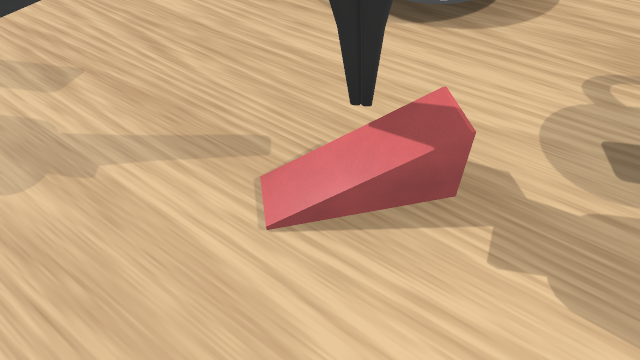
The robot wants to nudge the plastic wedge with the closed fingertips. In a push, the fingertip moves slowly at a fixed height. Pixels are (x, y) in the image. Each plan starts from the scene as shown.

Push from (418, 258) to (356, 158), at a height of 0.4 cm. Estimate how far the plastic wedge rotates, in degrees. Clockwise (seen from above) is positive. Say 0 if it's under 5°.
39

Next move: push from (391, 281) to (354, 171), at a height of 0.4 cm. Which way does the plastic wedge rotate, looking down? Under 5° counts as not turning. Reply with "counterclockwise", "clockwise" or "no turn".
clockwise

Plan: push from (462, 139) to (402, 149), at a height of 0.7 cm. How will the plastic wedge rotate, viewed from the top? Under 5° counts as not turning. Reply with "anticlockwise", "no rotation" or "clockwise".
anticlockwise

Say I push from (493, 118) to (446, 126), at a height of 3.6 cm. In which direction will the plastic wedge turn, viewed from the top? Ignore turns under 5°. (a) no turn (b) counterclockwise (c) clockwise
a
